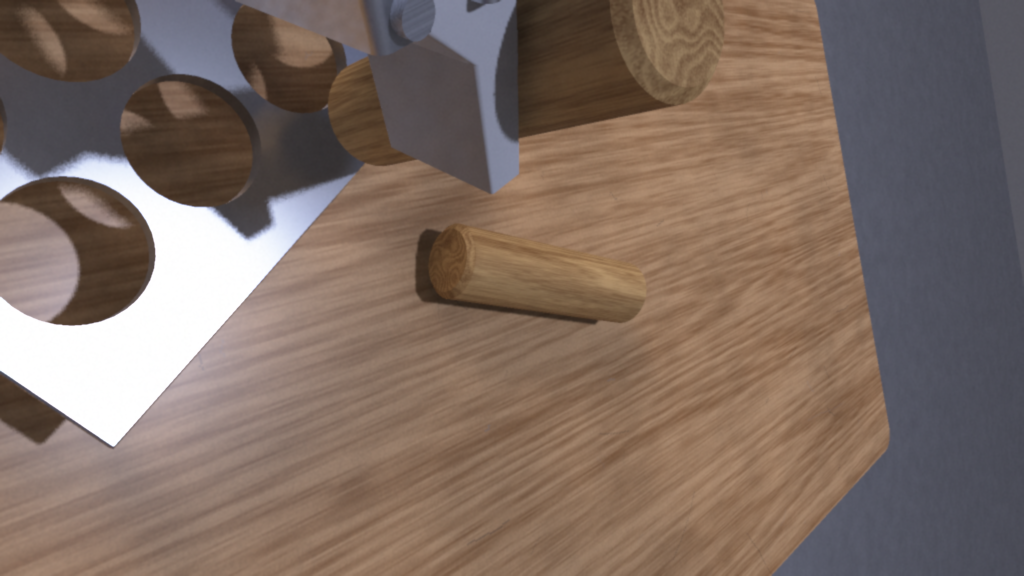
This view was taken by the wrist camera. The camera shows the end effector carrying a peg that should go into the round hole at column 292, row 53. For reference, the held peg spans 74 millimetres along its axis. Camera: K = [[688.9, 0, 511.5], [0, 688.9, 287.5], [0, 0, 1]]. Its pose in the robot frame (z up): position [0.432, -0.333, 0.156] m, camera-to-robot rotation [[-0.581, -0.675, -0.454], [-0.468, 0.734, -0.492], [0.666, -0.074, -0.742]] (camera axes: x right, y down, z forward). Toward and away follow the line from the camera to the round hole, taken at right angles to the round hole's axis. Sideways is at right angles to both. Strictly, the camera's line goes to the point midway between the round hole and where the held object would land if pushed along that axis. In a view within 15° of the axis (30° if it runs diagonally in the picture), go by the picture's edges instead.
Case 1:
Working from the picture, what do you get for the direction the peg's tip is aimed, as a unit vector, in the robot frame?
[0.04, -0.11, -0.99]

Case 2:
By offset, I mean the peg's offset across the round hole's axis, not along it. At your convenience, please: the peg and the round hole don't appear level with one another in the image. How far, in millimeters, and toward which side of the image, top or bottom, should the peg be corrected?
Toward the top, 18 mm

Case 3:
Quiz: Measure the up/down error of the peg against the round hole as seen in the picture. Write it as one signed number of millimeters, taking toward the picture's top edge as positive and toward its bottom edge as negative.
-18 mm

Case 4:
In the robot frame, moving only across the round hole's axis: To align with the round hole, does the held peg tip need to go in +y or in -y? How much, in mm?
3 mm -y

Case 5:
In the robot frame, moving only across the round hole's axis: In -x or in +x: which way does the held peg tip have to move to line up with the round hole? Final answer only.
+x

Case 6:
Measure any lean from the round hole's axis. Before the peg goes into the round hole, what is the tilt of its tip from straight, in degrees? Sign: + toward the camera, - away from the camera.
-6°

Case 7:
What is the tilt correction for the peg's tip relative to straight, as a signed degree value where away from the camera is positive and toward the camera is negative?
-6°

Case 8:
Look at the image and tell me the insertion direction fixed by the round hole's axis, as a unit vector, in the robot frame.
[0.00, 0.00, -1.00]

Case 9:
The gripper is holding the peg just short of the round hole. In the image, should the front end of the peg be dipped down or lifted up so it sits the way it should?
down

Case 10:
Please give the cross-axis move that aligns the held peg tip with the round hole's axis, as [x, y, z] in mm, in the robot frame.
[17.4, -2.7, 0.0]

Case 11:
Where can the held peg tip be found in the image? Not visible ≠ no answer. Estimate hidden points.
(373, 114)

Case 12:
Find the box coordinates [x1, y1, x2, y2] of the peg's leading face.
[332, 70, 410, 158]

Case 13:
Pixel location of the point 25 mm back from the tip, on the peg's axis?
(443, 91)

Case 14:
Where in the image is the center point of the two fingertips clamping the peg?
(510, 118)

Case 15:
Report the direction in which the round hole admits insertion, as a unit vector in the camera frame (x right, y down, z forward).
[-0.67, 0.07, 0.74]

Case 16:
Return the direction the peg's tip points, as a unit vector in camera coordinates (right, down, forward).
[-0.63, -0.03, 0.77]

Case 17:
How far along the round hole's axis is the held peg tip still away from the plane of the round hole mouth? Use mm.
12 mm

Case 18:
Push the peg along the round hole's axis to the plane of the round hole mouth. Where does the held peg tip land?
(344, 129)

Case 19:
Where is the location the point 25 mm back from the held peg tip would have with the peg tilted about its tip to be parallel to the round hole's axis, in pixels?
(449, 76)
